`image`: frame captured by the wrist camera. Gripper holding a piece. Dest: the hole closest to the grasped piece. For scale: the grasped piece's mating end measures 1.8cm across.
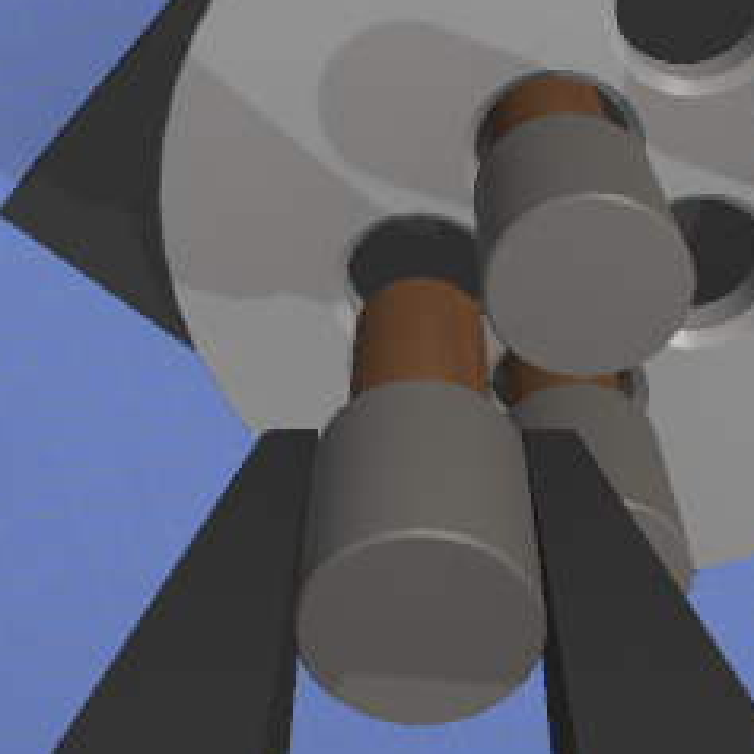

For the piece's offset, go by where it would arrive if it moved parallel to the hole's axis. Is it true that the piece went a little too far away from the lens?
No
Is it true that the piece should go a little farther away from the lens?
Yes
